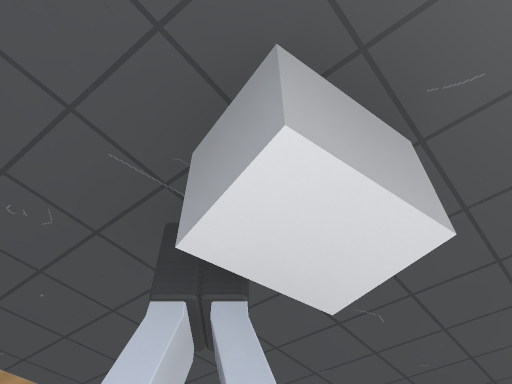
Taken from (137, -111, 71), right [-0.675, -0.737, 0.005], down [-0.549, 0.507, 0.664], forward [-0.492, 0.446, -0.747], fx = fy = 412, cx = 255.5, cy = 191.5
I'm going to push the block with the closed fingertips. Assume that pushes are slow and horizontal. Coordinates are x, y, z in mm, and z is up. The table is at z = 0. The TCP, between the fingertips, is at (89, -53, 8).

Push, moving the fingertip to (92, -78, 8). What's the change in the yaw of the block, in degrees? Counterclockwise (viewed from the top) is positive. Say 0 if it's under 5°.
0
